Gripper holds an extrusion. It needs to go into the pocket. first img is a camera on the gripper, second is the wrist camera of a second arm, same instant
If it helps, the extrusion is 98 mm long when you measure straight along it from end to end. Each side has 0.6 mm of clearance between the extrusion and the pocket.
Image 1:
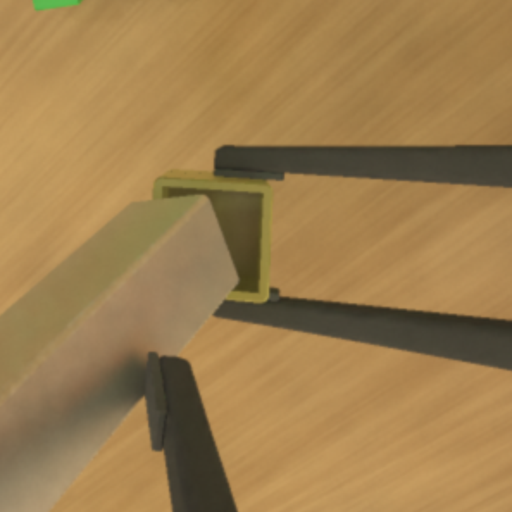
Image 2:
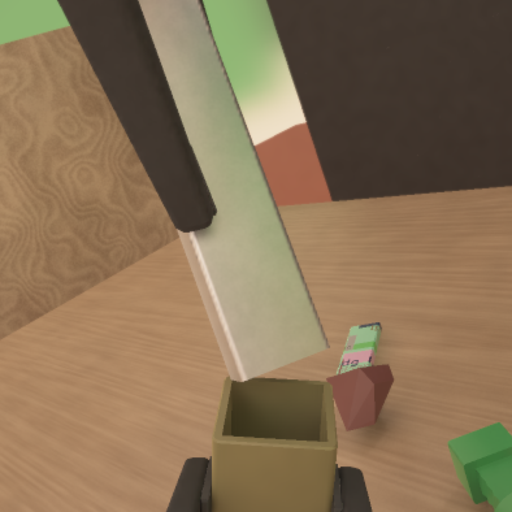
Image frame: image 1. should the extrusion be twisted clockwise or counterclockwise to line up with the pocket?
clockwise
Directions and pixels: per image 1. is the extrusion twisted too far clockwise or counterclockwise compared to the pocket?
counterclockwise
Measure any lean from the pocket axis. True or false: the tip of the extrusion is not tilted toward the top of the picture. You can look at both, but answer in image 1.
False
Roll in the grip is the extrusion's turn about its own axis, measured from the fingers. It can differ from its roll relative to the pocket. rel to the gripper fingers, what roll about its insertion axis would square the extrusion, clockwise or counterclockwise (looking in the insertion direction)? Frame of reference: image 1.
clockwise
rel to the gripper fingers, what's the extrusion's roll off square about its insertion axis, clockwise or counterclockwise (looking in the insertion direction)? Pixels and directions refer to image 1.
counterclockwise
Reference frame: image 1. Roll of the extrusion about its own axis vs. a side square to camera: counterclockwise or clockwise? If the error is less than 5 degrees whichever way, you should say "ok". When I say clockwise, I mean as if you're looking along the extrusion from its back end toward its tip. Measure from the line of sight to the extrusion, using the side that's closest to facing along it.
Clockwise
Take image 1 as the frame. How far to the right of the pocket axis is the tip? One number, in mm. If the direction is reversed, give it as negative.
-5.5
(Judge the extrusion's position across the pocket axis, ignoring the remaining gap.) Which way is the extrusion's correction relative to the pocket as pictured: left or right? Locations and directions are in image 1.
Right
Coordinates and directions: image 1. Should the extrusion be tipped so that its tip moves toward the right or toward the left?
Its tip should move toward the left.
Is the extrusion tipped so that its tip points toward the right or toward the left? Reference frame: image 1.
Its tip points toward the right.
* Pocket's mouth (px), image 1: (209, 238)
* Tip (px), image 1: (181, 242)
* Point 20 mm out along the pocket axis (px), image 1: (207, 252)
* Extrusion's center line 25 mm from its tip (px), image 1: (118, 307)
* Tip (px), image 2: (278, 364)
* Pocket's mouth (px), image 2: (276, 408)
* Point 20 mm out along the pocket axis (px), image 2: (280, 324)
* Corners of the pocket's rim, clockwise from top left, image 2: (232, 379), (323, 384), (327, 442), (221, 435)
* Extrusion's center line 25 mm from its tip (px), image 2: (239, 257)
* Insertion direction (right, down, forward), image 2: [-0.04, 0.93, 0.36]
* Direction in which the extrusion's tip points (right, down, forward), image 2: [0.35, 0.93, -0.08]
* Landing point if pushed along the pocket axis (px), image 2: (276, 394)
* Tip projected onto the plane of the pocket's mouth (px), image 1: (183, 237)
